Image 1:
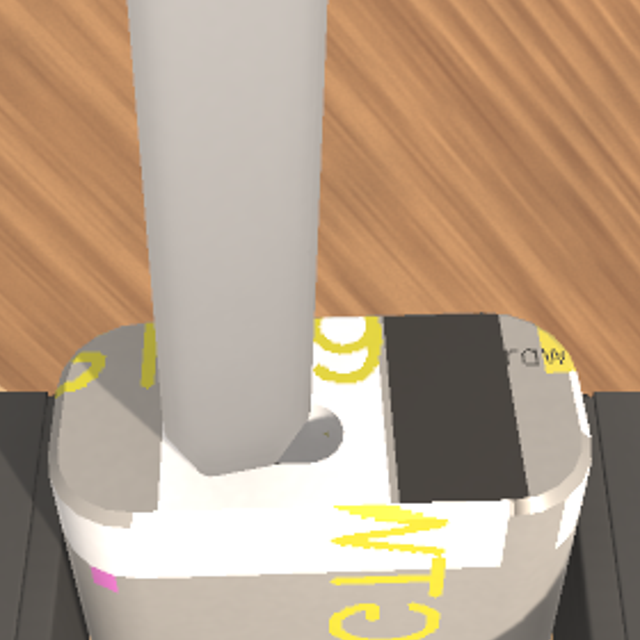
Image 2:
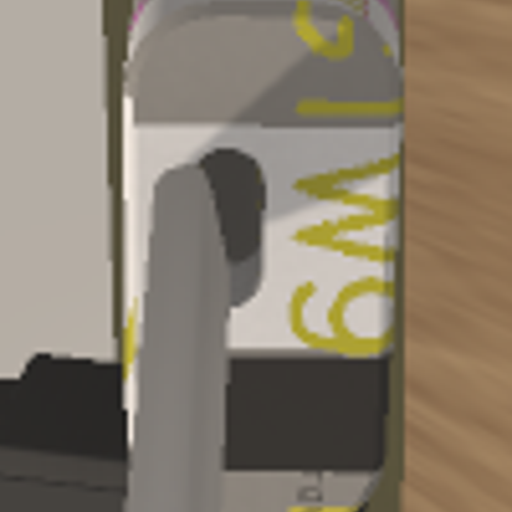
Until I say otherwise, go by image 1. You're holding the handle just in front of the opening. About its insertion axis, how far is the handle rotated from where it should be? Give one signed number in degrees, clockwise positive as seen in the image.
-12°

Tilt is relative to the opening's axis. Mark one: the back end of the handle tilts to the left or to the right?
right

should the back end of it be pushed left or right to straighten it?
left

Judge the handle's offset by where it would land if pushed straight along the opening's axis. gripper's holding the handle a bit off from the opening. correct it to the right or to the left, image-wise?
to the right

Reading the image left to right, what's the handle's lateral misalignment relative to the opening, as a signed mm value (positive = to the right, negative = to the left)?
-1.6 mm

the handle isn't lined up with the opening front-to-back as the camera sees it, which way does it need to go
back, away from the camera

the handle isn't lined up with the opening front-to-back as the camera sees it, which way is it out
forward, toward the camera
